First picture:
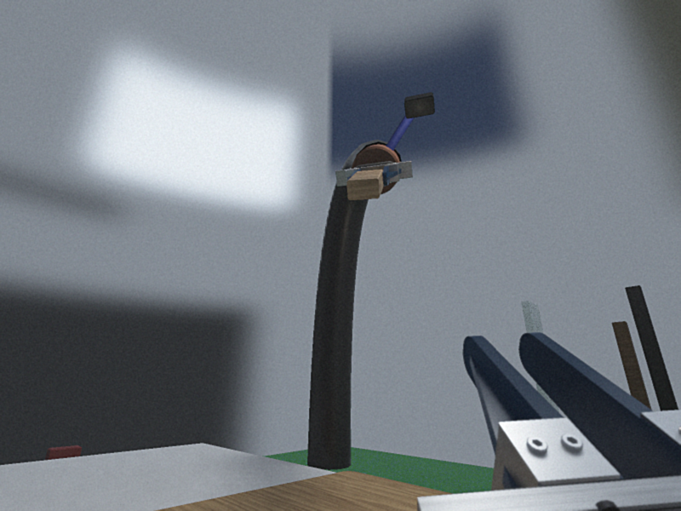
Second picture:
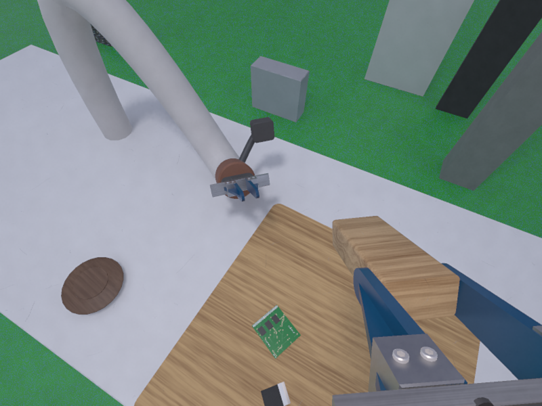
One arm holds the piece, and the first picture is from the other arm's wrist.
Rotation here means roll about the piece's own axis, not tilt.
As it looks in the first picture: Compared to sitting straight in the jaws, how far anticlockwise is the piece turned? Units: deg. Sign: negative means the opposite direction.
-3
